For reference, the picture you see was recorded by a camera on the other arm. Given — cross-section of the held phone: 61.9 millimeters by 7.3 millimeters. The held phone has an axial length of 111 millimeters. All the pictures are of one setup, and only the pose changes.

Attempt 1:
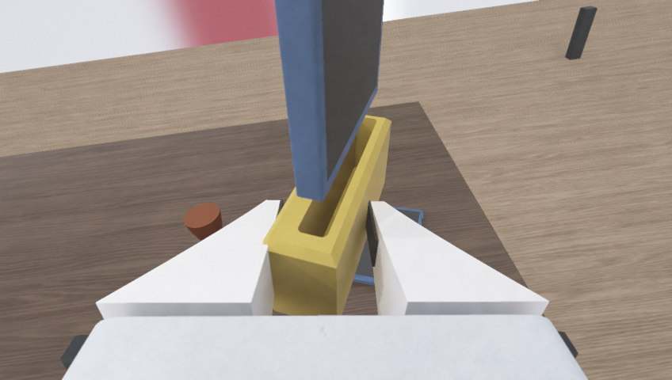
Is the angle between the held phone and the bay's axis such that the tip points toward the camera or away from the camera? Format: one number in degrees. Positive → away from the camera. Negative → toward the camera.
0.0
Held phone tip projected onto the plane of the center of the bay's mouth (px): (344,164)

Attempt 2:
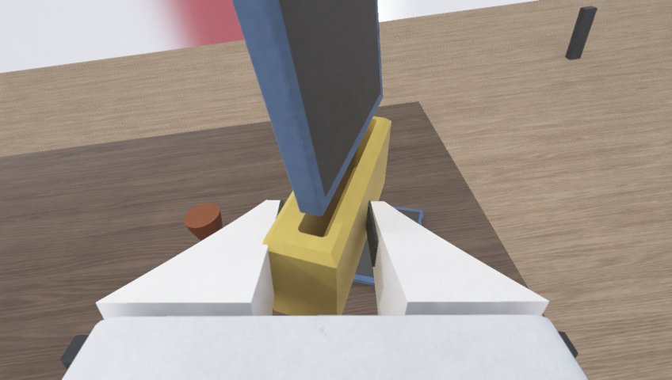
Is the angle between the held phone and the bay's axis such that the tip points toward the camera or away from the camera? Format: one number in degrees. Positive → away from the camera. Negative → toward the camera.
2.6
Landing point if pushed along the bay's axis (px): (348,158)

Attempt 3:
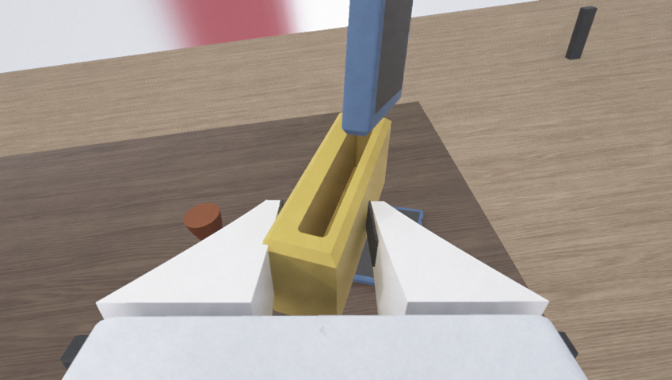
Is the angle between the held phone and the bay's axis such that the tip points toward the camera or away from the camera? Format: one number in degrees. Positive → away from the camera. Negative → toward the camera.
-18.5
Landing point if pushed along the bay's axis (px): (374,151)

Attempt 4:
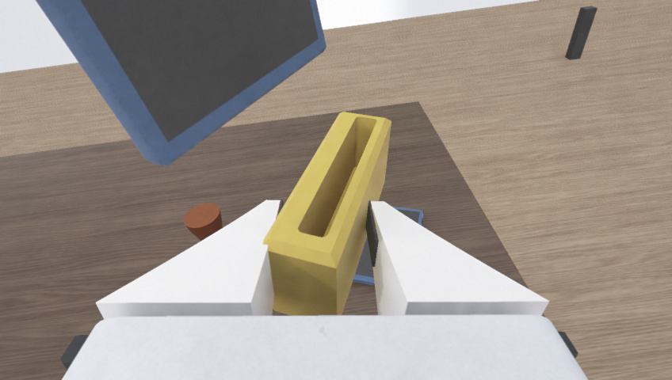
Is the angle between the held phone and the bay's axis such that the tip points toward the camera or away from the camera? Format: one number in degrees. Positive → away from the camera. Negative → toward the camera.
-1.9
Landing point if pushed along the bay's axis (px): (267,177)
